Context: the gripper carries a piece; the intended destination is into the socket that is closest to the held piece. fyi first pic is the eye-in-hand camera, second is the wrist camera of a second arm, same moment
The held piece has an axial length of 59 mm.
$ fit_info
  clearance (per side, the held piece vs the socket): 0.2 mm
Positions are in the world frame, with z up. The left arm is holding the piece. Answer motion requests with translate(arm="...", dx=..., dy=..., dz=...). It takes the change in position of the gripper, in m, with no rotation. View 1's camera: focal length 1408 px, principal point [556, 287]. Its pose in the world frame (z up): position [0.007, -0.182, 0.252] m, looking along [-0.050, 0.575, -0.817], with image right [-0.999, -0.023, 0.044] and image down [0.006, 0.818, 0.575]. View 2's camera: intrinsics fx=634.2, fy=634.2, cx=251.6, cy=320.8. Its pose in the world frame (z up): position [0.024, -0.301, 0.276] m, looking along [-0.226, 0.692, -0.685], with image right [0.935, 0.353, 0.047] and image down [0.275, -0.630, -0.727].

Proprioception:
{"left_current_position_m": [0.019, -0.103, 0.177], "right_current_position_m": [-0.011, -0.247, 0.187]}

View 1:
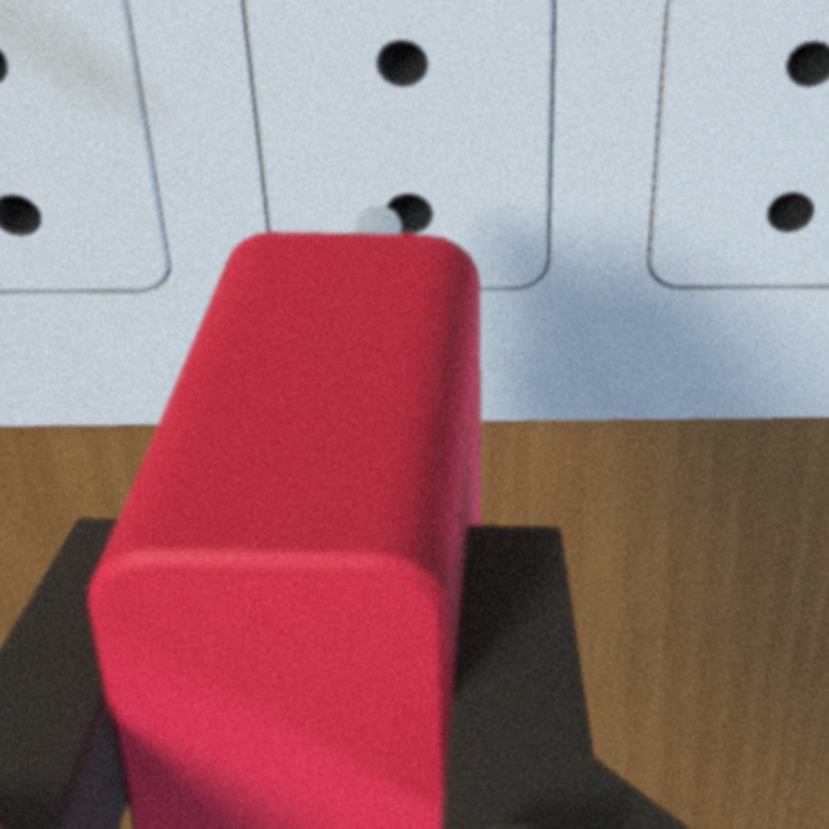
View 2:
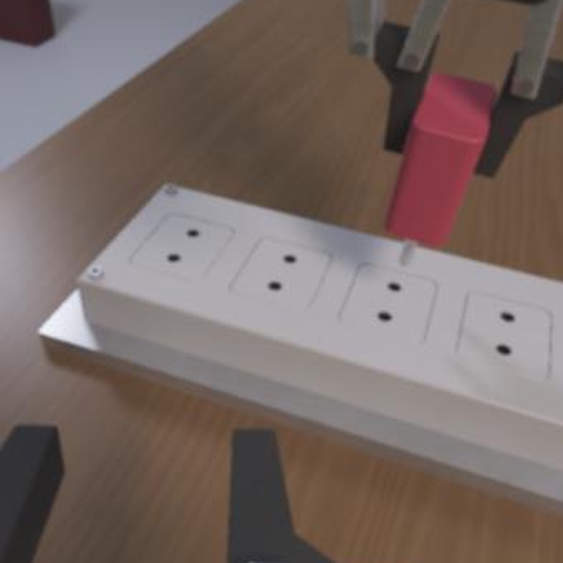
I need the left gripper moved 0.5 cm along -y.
translate(arm="left", dx=0.000, dy=-0.005, dz=0.000)
